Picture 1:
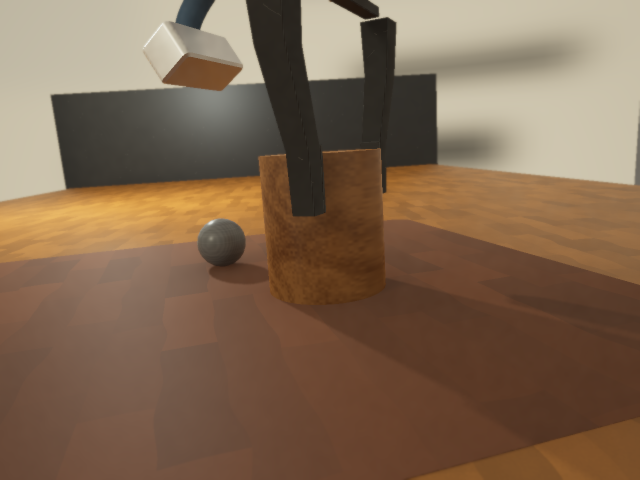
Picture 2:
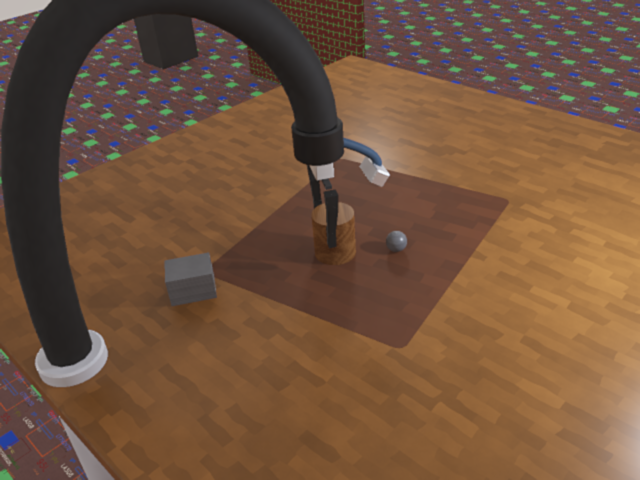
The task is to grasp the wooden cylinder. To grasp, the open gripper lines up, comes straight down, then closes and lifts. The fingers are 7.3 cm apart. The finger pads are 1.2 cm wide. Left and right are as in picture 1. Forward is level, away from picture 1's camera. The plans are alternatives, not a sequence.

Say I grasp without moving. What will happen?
It's held firmly, and lifts cleanly.

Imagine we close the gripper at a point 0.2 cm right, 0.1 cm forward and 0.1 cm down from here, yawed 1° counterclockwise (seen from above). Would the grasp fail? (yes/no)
no

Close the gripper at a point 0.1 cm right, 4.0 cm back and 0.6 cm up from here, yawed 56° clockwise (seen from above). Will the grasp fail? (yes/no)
yes

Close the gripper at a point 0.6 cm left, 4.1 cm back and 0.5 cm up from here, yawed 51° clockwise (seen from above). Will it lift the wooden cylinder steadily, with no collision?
No

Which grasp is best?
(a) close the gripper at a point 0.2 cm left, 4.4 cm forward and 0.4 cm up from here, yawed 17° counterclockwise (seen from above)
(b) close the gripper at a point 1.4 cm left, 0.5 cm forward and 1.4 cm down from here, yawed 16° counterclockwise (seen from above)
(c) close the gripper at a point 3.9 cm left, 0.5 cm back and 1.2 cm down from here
(b)

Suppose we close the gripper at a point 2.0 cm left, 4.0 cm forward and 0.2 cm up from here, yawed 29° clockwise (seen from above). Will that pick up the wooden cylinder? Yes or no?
No

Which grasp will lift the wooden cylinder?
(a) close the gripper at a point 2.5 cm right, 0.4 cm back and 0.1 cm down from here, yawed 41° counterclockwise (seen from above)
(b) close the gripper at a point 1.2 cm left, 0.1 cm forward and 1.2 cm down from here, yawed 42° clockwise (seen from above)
(b)

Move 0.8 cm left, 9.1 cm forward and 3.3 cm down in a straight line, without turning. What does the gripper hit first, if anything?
The wooden cylinder
